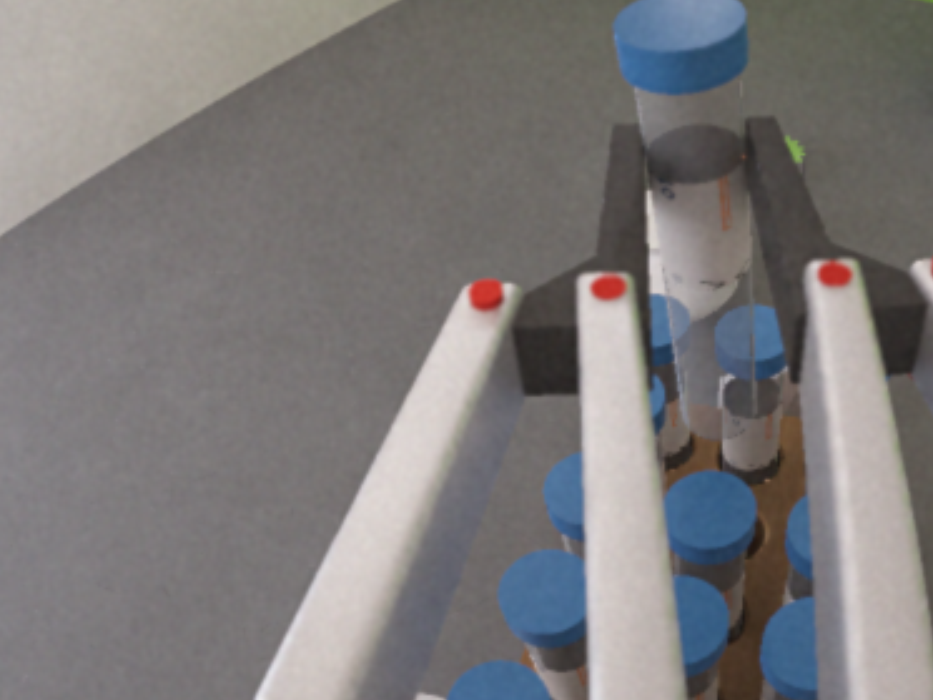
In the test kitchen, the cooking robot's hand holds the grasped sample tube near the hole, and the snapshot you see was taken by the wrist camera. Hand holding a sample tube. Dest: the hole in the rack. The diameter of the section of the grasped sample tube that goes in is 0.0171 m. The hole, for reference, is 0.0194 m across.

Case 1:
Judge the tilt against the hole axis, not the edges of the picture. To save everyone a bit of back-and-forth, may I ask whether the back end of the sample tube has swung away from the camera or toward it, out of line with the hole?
Toward
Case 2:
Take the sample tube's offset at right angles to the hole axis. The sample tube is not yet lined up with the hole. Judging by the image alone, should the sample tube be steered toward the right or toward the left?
Toward the right
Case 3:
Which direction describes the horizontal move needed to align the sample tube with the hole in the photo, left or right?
Right
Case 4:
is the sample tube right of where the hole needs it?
no
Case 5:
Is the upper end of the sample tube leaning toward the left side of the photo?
Yes
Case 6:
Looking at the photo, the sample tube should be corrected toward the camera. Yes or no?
No
